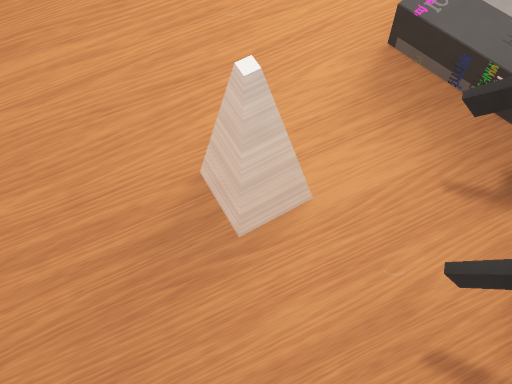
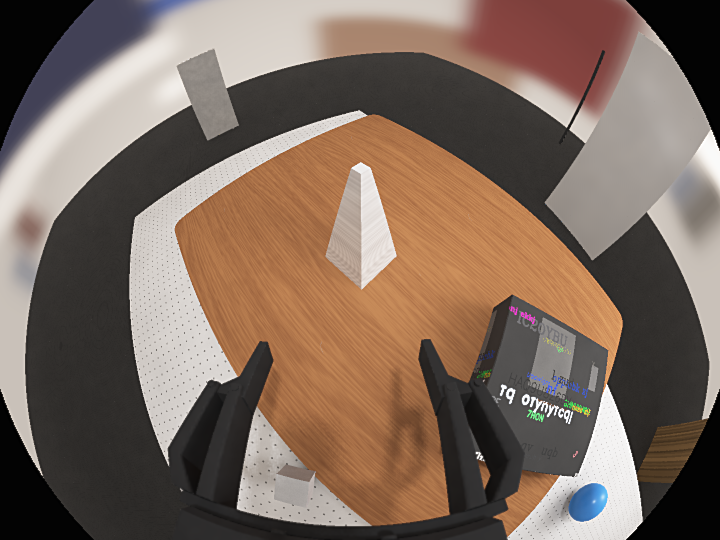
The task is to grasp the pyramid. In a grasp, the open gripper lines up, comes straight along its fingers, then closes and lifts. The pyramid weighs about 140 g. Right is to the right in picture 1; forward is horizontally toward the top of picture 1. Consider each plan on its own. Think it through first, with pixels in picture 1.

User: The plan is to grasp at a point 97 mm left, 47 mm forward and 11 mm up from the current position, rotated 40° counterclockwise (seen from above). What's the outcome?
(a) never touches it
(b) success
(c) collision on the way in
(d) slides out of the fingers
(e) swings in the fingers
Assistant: Open fingertips: (232, 39) and (312, 167)
Their height above the table: 87 mm
Way in: clear.
The fingers overlap it by 5 mm from their tips.
Width at the pads: 21 mm
Once gripped, the pads press on it about 20° from head-on.
Weight: about 140 g
Center of mass: (253, 157)
The pads can hold that.
Answer: b

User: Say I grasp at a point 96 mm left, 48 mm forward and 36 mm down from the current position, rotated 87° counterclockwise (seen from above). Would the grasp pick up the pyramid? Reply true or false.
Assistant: Open fingertips: (198, 125) and (347, 163)
Their height above the table: 41 mm
Way in: clear.
The fingers overlap it by 24 mm from their tips.
They meet a corner or a slope.
That's too steep for friction to hold.
Answer: false

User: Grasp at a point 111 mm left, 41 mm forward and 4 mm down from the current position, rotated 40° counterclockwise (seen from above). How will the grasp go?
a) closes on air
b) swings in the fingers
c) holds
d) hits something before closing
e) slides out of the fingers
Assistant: Open fingertips: (210, 65) and (284, 192)
Their height above the table: 73 mm
Way in: clear.
The fingers overlap it by 25 mm from their tips.
Width at the pads: 29 mm
Once gripped, the pads press on it about 10° from head-on.
Weight: about 140 g
Center of mass: (253, 157)
The pads can hold that.
Answer: c

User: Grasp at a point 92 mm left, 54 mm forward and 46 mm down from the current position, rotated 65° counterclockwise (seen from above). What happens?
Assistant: Open fingertips: (221, 106) and (339, 185)
Their height above the table: 31 mm
Way in: clear.
The fingers overlap it by 14 mm from their tips.
They meet a corner or a slope.
That's too steep for friction to hold.
Answer: It slips out as the fingers close.

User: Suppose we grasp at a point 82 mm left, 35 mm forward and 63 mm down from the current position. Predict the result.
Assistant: Open fingertips: (276, 250) and (309, 124)
Their height above the table: 14 mm
Way in: clear.
The fingers overlap it by 13 mm from their tips.
They meet a corner or a slope.
That's too steep for friction to hold.
Answer: It slips out as the fingers close.

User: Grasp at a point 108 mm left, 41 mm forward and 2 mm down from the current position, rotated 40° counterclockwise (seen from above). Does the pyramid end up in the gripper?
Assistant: Open fingertips: (214, 62) and (289, 189)
Their height above the table: 75 mm
Way in: clear.
The fingers overlap it by 22 mm from their tips.
Width at the pads: 28 mm
Once gripped, the pads press on it about 10° from head-on.
Weight: about 140 g
Center of mass: (253, 157)
The pads can hold that.
Answer: Yes.
